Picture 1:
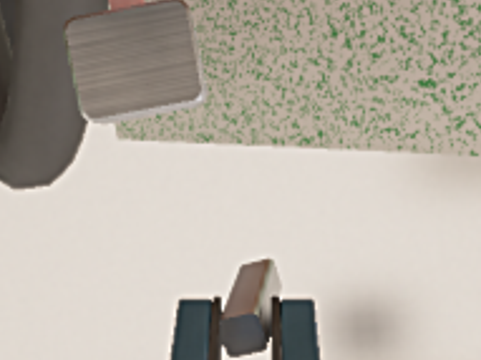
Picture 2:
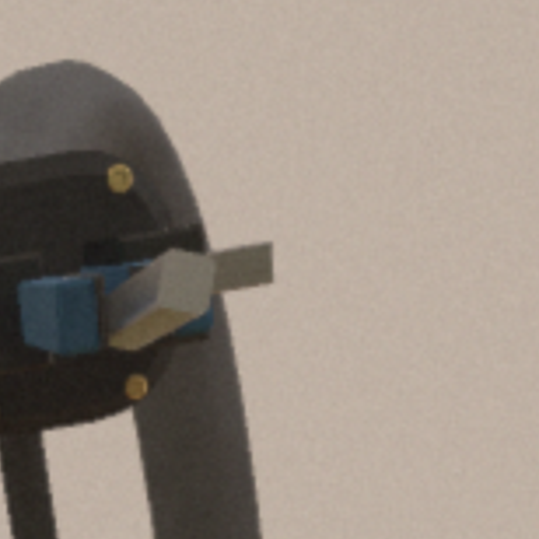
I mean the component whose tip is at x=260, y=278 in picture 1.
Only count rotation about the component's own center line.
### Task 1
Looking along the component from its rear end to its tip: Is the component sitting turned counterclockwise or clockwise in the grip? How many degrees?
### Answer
counterclockwise, 18°
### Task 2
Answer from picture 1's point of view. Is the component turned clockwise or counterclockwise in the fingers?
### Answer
counterclockwise
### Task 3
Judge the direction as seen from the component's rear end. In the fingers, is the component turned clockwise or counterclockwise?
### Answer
counterclockwise
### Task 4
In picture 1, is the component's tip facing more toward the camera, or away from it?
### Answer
away
